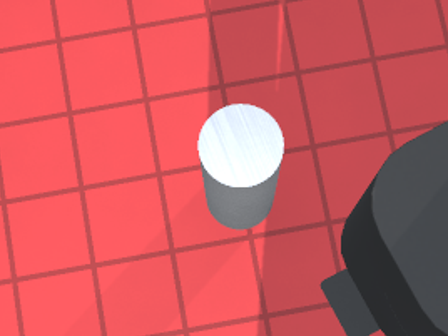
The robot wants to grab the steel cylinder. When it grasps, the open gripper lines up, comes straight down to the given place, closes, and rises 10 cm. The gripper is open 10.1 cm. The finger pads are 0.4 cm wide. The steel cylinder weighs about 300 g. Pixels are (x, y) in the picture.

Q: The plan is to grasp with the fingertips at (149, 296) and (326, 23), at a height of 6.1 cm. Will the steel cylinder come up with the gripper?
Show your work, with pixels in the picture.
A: Way in: clear.
The fingers overlap it by 2.2 cm from their tips.
Width at the pads: 2.3 cm
Once gripped, the pads press on it head-on.
Weight: about 300 g
Center of mass: (240, 173), 0.1 cm horizontally from the middle of where it's gripped
The pads can hold that.
Answer: Yes
